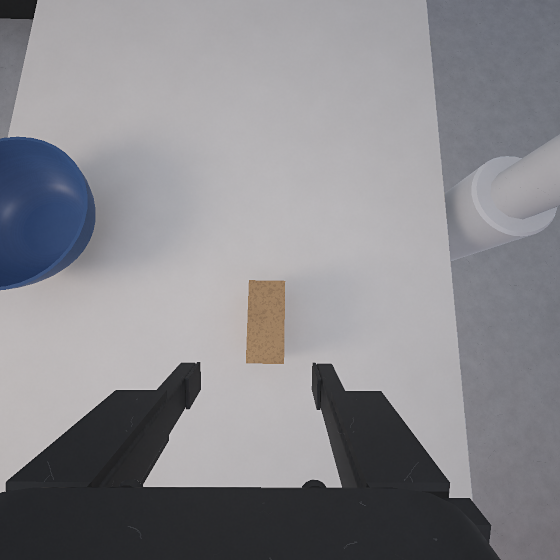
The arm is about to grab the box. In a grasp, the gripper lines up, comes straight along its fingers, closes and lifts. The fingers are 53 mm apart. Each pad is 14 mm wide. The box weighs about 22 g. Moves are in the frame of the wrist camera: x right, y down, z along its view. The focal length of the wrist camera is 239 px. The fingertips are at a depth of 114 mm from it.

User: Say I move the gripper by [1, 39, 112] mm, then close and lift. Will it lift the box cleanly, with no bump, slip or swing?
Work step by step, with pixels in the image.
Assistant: Open fingertips: [240, 369] and [296, 370]
Their height above the table: 11 mm
Way in: clear.
Between the pads: nothing. They close 4 mm to the side of it.
Answer: No

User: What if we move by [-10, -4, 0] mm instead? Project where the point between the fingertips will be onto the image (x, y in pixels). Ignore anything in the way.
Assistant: [235, 367]

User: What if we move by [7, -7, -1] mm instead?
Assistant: [270, 362]

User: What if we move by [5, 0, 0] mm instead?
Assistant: [266, 375]

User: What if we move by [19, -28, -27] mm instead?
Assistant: [301, 329]

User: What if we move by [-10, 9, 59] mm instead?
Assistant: [250, 355]

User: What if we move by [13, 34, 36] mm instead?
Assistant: [283, 406]

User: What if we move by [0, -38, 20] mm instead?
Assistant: [260, 294]

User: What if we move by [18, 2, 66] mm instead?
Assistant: [288, 343]
